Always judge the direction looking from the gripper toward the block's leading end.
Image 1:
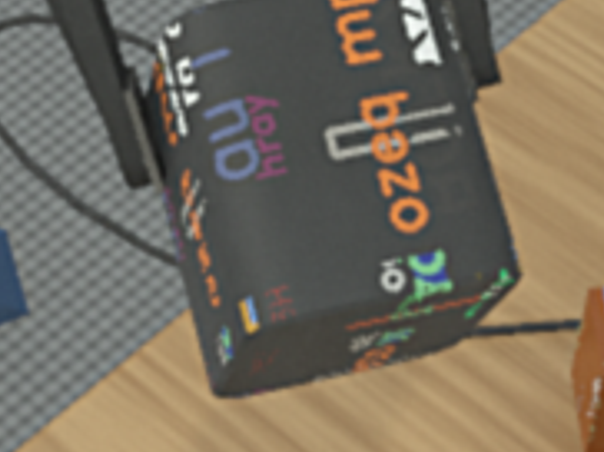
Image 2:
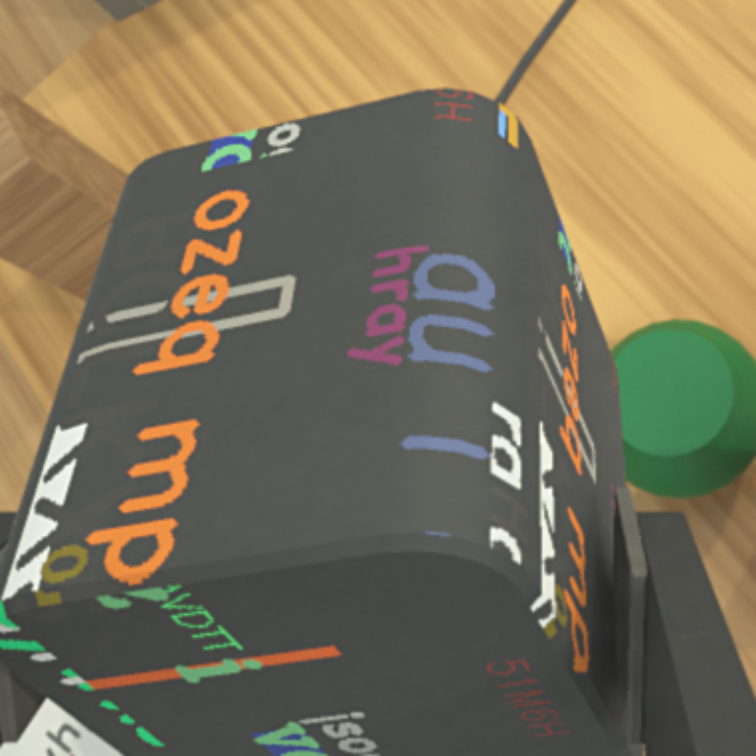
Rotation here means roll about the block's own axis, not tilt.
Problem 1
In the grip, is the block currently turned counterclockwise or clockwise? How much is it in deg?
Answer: 16° counterclockwise
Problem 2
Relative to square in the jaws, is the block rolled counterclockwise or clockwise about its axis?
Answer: counterclockwise
